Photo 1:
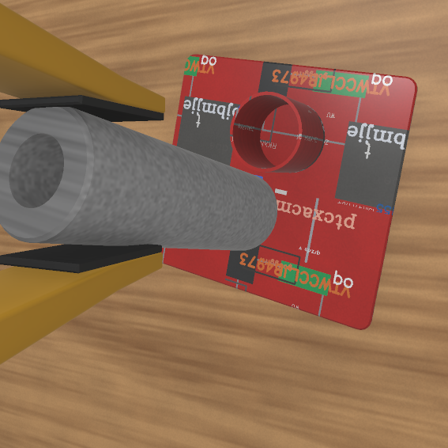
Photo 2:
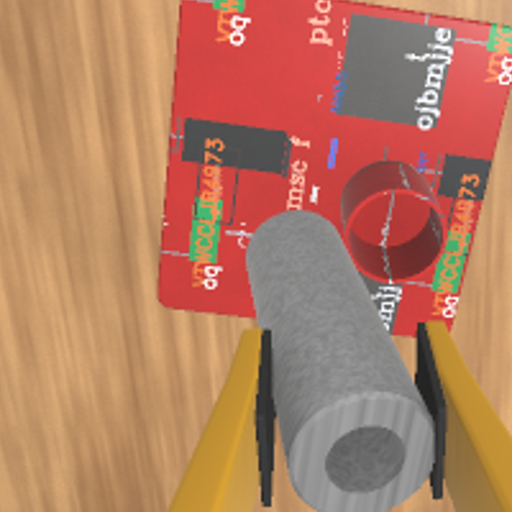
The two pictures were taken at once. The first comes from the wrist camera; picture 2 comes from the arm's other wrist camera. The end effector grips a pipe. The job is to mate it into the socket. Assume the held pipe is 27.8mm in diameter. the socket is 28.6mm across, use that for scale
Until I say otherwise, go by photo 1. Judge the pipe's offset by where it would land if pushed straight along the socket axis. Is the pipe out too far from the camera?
Yes
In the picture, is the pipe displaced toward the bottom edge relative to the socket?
Yes
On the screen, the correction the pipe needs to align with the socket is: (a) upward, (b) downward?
(a) upward
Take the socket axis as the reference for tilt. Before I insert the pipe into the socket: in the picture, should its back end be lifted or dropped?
Dropped
